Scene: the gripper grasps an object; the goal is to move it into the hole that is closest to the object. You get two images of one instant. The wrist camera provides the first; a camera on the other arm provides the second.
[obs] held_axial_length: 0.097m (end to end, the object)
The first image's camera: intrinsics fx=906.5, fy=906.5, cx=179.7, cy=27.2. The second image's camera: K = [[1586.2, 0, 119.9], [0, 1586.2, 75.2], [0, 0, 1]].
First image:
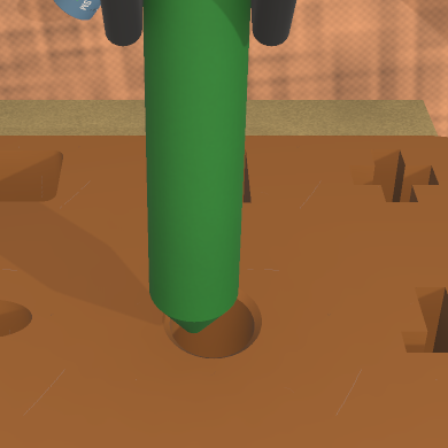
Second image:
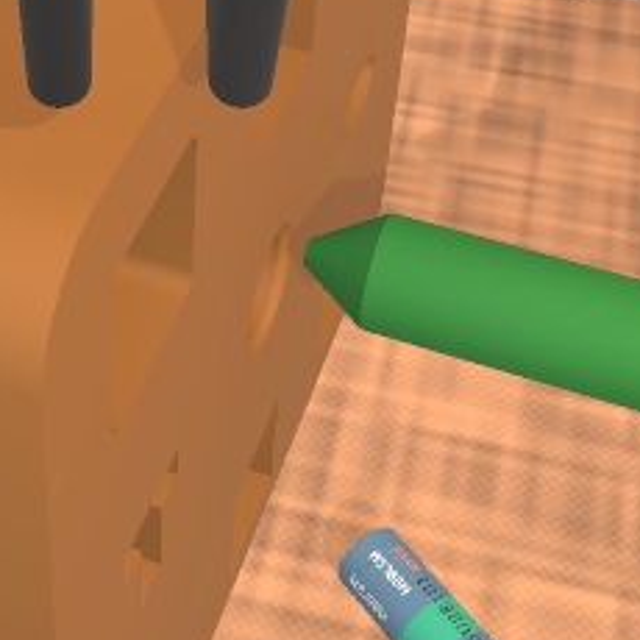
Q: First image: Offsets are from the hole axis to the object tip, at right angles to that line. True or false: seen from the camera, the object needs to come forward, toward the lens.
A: False

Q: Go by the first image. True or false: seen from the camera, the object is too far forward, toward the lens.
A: True

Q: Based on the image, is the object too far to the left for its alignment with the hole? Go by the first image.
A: Yes

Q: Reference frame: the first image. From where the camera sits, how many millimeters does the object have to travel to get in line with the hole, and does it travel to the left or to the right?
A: 3.6 mm, to the right

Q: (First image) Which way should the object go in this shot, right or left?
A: It should go right.
